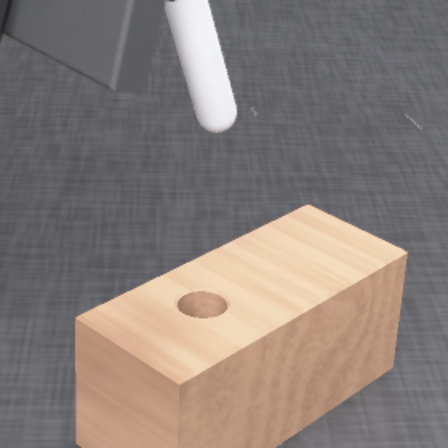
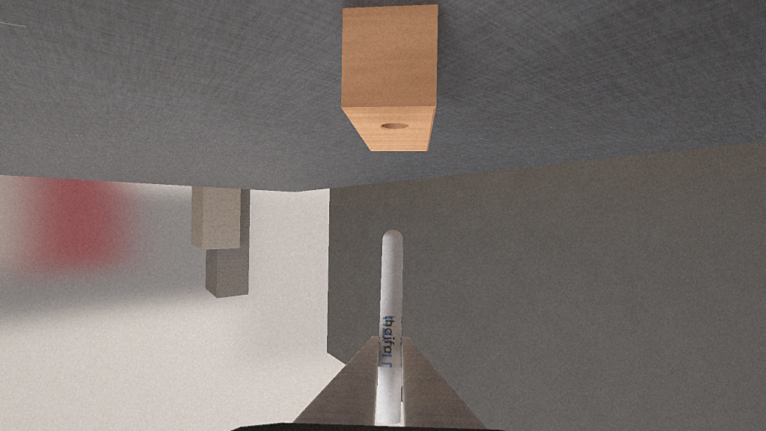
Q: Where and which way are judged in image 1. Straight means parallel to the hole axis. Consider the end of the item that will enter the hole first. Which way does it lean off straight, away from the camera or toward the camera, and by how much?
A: Away from the camera, 14°

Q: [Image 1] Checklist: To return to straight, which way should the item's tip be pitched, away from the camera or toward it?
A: The tip should be pitched 14° toward the camera.

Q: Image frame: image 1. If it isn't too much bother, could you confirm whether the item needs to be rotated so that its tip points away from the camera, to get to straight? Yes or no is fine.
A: No

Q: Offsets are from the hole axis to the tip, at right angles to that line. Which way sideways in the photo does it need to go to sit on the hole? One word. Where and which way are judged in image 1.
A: left

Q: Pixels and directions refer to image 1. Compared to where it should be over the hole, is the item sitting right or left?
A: right

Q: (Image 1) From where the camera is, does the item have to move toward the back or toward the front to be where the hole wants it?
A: front

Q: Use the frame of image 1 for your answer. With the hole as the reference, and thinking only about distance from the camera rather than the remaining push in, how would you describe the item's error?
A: Further from the camera than the target

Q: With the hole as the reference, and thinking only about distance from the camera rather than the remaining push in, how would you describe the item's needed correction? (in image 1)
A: Closer to the camera

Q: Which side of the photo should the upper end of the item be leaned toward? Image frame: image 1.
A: The right.
